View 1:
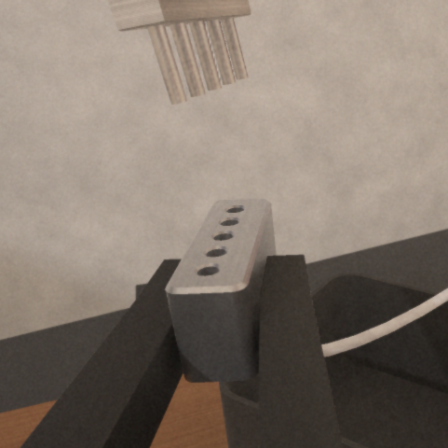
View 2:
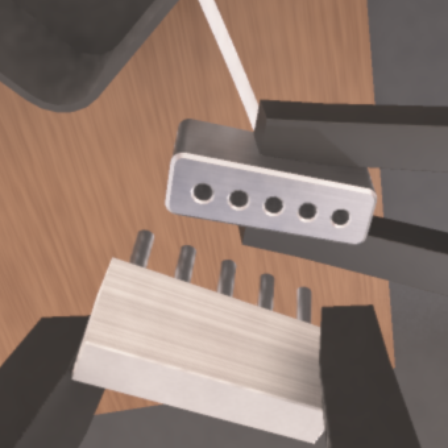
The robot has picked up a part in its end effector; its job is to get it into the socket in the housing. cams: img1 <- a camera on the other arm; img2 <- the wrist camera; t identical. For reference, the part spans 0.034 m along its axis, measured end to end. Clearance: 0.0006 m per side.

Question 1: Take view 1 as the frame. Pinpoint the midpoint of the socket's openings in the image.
(223, 235)
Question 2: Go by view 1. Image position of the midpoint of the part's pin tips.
(214, 89)
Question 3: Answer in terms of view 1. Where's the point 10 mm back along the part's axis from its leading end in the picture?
(200, 39)
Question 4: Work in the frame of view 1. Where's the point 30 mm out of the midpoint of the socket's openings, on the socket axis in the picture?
(202, 98)
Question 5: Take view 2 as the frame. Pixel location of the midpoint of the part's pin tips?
(228, 265)
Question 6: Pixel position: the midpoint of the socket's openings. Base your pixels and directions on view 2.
(273, 206)
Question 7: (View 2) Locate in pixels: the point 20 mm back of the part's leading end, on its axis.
(218, 338)
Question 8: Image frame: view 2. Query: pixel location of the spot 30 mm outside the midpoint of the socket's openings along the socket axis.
(278, 274)
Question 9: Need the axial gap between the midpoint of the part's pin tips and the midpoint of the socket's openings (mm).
30.3
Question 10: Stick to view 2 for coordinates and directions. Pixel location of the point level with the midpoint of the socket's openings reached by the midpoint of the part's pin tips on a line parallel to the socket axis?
(231, 196)
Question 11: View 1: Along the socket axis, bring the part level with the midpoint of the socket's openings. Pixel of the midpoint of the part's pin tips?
(232, 218)
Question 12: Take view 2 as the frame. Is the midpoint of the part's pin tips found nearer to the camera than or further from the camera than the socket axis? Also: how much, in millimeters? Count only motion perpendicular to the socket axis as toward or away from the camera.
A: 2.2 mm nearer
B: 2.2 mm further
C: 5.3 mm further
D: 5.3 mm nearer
A
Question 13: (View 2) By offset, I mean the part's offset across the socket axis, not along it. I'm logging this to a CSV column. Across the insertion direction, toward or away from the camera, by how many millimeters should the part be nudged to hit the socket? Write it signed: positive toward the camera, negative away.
-2.2
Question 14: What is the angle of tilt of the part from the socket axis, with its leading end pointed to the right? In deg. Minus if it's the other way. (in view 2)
4
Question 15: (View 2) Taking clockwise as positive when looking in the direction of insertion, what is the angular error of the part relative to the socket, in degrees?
12°
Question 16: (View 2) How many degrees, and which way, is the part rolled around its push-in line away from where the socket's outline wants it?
12° clockwise.
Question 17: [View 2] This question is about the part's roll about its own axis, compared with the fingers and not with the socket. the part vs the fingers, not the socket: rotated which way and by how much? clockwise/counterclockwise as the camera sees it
clockwise, 29°
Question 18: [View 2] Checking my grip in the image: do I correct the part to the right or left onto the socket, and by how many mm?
Right, 9.6 mm
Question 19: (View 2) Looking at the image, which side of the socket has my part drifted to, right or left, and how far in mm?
Left, 9.6 mm
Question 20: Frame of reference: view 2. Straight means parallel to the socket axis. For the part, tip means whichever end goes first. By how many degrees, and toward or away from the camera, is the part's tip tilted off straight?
8 degrees, toward the camera.
